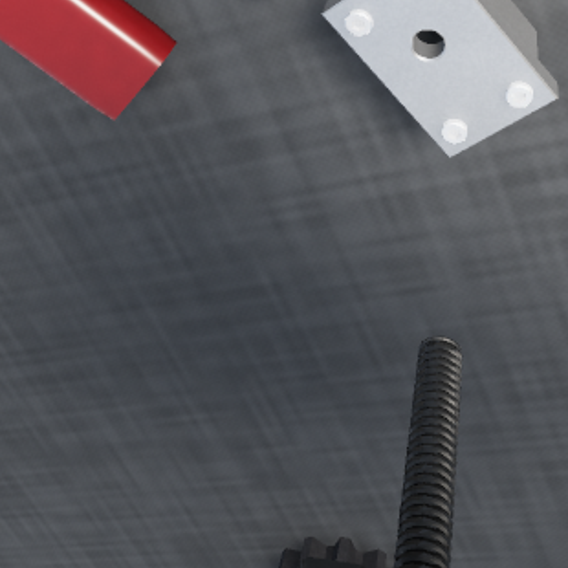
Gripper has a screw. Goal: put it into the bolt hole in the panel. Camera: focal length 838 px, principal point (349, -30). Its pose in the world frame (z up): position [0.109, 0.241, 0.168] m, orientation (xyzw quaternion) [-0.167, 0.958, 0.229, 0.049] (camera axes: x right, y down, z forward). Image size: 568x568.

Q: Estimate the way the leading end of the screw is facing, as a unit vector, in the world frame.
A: [0.00, 0.00, -1.00]
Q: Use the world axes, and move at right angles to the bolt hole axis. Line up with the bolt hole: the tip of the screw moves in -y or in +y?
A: -y
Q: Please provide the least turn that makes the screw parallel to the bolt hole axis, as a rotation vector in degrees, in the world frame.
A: [0, 0, 0]
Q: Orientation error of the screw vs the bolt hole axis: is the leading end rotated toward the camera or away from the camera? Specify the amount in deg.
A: 0.0 degrees
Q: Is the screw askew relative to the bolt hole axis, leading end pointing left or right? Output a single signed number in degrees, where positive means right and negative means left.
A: 0.0
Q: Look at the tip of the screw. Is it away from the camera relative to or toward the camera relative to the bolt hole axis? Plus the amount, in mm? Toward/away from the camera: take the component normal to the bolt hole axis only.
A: away, 8 mm
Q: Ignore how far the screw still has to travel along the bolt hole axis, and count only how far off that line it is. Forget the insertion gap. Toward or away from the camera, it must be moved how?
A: Toward the camera
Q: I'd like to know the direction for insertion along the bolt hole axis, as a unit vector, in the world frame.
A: [0.00, 0.00, -1.00]
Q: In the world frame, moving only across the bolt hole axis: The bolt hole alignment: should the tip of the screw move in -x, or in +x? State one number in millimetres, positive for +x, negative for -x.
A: 10
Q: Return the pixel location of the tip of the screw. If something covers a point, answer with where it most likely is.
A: (440, 350)
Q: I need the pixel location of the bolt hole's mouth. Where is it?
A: (428, 45)
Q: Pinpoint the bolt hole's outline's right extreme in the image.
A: (444, 47)
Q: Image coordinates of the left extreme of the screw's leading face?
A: (419, 346)
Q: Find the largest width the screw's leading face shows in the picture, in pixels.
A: 44 px
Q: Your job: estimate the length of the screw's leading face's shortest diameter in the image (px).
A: 31 px
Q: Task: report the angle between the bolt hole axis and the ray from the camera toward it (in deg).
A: 30.5 degrees
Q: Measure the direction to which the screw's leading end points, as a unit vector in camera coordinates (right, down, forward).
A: [0.17, -0.42, 0.89]
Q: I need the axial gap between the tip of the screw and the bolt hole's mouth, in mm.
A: 64 mm
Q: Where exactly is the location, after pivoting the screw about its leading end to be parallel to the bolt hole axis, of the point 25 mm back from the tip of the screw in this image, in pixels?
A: (423, 547)
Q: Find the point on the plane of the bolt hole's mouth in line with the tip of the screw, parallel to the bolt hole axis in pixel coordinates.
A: (464, 84)
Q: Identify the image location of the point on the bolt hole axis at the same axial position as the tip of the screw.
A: (384, 296)
